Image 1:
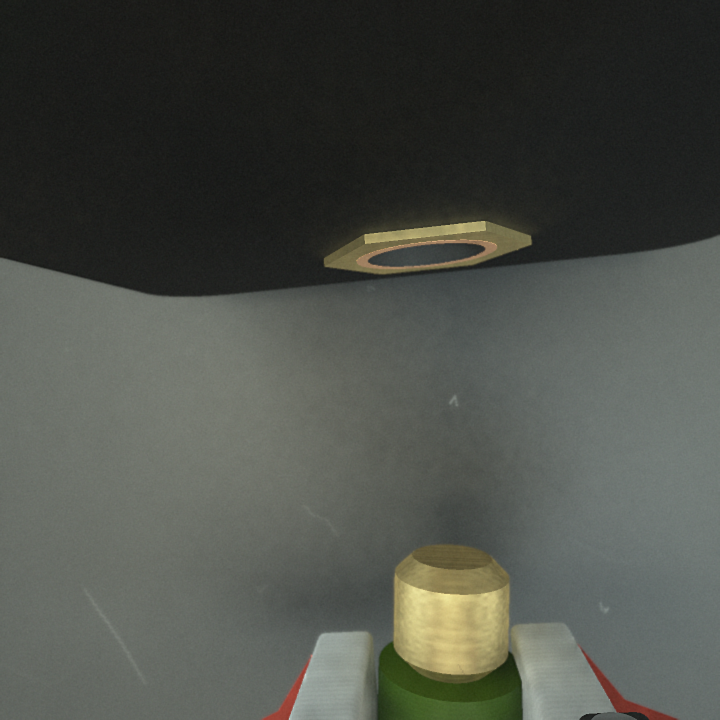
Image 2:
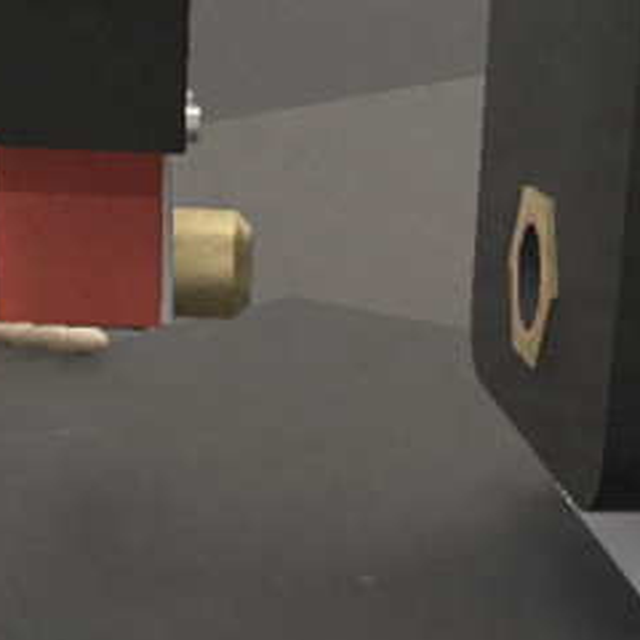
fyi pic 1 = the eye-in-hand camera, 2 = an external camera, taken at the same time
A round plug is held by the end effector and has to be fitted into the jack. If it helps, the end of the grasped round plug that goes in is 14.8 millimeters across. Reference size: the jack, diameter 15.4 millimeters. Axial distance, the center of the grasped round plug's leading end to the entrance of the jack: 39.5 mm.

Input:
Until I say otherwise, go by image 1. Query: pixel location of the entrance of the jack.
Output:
[426, 255]

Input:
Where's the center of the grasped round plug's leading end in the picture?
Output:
[451, 556]

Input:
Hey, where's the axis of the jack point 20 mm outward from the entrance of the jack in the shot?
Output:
[439, 407]

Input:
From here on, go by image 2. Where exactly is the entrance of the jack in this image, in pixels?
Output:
[529, 277]

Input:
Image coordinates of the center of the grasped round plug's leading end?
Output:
[251, 266]

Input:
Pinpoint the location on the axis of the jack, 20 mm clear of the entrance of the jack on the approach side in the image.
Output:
[390, 272]

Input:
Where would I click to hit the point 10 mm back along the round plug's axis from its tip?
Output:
[177, 263]

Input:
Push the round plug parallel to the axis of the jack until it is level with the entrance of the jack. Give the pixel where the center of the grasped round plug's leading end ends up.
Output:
[529, 275]

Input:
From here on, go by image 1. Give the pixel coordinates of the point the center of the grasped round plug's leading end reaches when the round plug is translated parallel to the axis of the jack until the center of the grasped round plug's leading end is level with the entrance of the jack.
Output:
[425, 255]

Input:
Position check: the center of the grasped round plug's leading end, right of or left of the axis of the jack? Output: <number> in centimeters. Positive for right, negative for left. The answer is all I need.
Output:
0.00

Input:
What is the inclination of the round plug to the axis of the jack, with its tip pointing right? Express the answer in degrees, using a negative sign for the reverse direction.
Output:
6

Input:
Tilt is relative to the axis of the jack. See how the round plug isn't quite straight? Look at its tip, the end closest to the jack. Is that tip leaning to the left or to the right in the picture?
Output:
Right
